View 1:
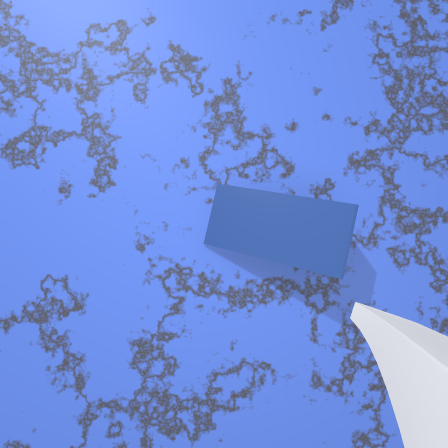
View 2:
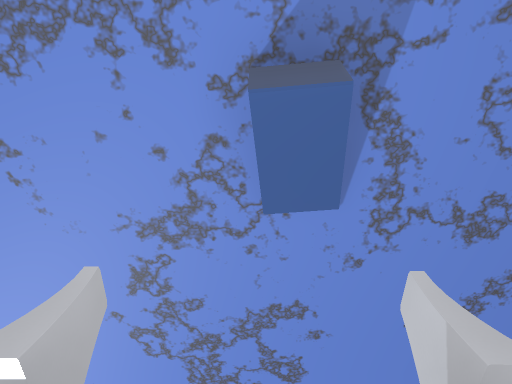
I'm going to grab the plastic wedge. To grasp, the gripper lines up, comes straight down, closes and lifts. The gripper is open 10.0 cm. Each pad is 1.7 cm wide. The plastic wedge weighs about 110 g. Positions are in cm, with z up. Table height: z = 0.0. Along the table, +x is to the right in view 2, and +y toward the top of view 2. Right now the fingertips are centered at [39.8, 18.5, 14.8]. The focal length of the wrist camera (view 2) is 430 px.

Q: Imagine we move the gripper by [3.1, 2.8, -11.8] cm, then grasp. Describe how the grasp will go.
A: It's held firmly, and lifts cleanly.
